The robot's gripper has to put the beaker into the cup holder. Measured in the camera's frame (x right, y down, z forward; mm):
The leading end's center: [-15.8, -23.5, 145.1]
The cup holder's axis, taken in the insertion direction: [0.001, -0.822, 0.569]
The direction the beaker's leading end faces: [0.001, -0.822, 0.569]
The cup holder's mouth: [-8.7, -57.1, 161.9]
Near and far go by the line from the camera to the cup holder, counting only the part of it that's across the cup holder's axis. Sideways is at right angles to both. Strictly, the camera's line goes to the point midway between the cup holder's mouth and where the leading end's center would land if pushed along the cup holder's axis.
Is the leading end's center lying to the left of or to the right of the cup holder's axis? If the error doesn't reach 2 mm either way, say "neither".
left
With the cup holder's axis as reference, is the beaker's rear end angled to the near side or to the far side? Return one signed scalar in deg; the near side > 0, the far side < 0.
0.0
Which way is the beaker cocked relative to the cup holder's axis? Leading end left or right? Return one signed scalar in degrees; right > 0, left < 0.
0.0
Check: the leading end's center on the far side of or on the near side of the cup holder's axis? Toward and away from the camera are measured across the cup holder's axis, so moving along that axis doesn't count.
far side
